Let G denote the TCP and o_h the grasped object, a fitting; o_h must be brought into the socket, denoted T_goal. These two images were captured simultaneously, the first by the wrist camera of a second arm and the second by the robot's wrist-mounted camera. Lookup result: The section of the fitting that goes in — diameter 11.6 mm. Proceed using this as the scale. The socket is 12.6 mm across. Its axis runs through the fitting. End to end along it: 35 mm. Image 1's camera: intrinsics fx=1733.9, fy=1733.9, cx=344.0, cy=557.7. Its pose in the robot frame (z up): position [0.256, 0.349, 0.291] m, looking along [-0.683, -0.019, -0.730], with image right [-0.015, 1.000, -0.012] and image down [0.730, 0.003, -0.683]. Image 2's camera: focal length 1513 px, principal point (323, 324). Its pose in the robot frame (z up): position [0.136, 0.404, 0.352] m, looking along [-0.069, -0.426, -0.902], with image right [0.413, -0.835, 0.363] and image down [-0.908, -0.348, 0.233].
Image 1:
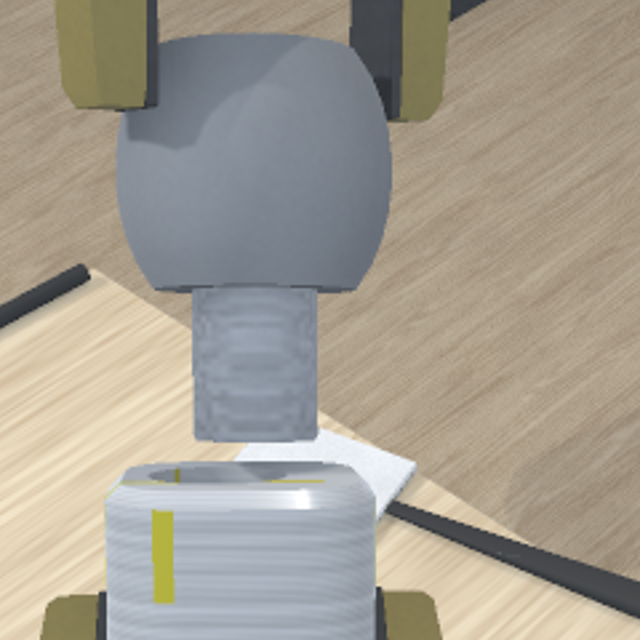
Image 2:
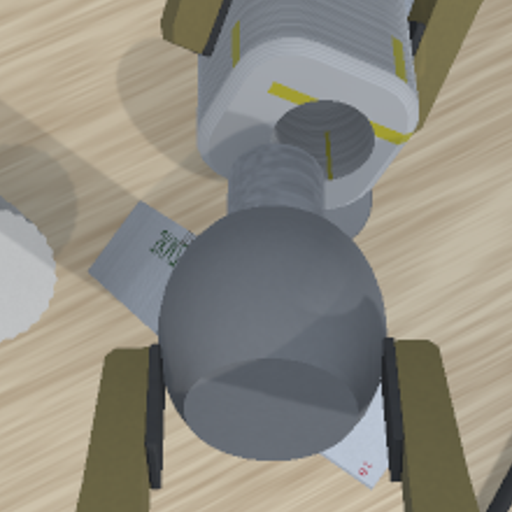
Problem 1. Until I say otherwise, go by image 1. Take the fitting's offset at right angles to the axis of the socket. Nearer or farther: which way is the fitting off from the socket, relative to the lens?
Farther

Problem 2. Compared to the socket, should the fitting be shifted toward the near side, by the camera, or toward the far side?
Toward the near side, 5.5 mm.

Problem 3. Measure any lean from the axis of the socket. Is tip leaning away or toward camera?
toward

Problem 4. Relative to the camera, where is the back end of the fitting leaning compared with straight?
Away from the camera

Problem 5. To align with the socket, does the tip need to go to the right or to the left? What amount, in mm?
Left, 3.5 mm

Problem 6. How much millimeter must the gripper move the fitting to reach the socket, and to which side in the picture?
3.5 mm to the left
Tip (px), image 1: (255, 440)
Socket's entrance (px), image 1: (217, 475)
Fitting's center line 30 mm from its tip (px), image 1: (254, 111)
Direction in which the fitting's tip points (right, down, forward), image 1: [0.00, 0.99, 0.10]
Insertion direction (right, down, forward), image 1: [0.00, 0.98, 0.18]
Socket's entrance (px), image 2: (322, 141)
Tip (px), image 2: (276, 176)
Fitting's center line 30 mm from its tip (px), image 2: (271, 373)
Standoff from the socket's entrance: 2.5 mm
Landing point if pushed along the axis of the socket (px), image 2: (275, 162)
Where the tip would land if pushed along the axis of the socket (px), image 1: (256, 467)
